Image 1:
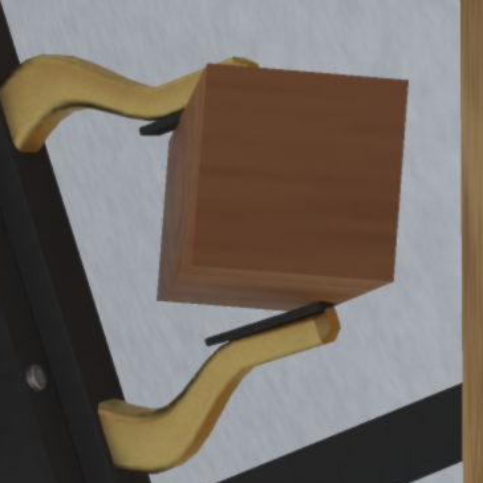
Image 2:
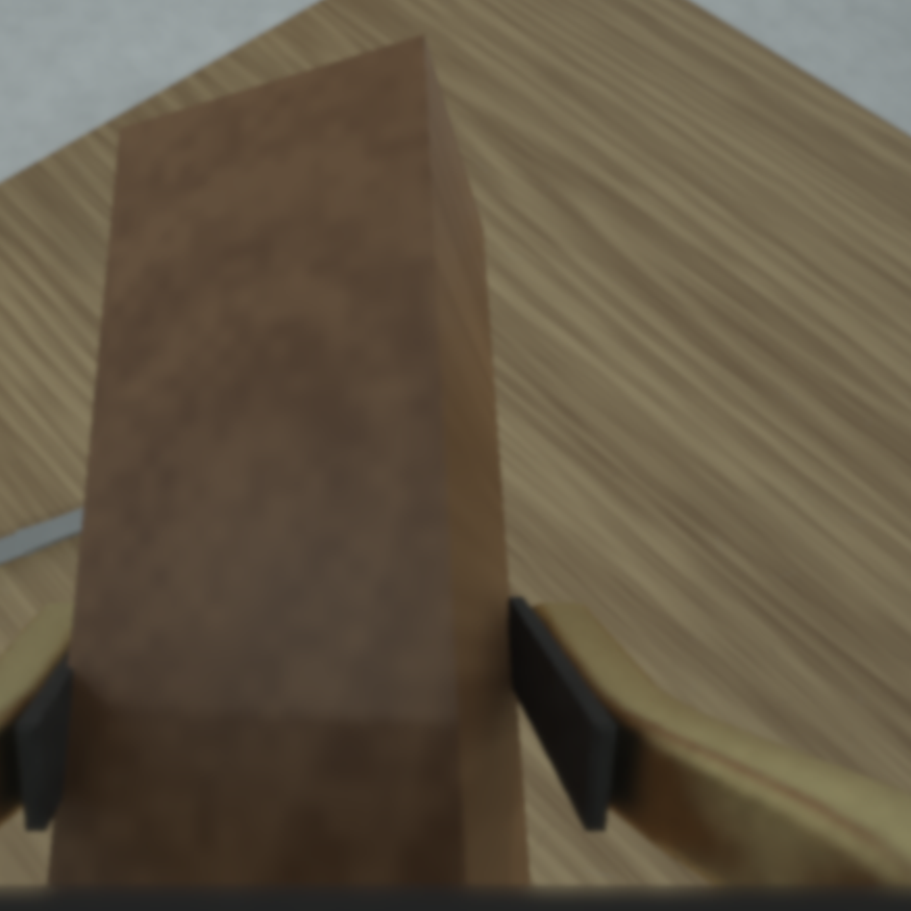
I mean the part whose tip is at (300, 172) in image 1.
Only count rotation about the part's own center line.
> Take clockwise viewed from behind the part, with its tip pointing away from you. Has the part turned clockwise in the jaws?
No
